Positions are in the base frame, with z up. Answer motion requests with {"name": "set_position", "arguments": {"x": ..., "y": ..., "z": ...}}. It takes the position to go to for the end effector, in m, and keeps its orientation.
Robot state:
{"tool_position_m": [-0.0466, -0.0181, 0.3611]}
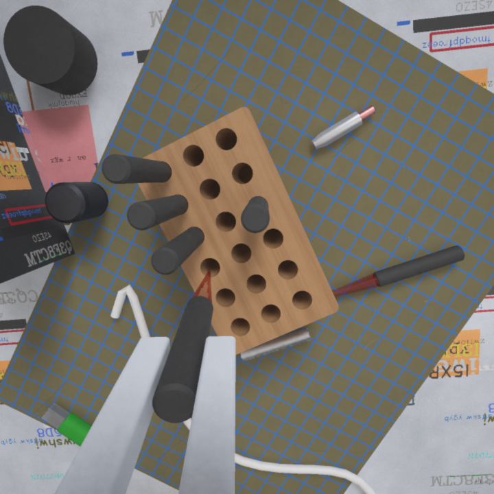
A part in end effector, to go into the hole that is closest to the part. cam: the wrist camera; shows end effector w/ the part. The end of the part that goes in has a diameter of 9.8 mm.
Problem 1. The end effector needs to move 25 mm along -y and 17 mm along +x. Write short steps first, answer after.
Now at [-0.0466, -0.0181, 0.3611]
Move by [0.0170, -0.0250, 0.0000]
x: -0.0466 + 0.0170 = -0.0296
y: -0.0181 - 0.0250 = -0.0431
z: 0.3611 + 0.0000 = 0.3611
Answer: {"name": "set_position", "arguments": {"x": -0.0296, "y": -0.0431, "z": 0.3611}}
